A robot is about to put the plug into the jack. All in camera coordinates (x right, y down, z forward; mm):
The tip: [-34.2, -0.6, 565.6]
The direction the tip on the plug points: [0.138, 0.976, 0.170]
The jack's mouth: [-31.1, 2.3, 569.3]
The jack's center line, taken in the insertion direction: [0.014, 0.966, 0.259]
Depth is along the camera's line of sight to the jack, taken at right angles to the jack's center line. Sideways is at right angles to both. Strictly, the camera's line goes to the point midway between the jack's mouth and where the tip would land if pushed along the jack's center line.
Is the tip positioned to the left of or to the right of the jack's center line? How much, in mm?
left, 3.3 mm
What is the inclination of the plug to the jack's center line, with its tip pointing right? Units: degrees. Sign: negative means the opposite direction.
6.8
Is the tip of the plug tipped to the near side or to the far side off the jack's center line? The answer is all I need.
near side
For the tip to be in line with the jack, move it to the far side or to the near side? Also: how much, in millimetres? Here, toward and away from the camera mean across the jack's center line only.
far side, 2.5 mm
